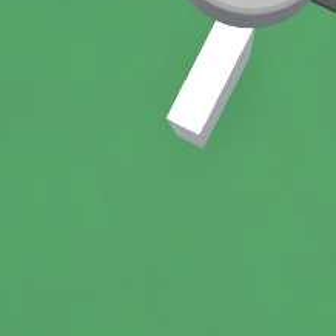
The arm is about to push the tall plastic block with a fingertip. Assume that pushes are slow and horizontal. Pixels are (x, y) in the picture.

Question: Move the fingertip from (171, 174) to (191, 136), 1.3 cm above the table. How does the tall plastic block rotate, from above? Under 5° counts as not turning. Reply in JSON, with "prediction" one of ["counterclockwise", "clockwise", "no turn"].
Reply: {"prediction": "no turn"}

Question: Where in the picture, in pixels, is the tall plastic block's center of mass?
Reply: (212, 84)

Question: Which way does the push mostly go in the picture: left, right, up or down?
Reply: up
